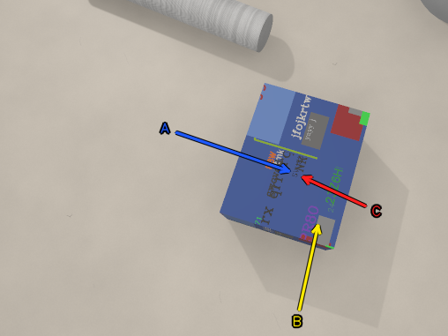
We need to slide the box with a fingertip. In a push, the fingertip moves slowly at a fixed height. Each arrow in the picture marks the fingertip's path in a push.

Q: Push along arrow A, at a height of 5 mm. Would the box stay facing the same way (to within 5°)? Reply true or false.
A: true
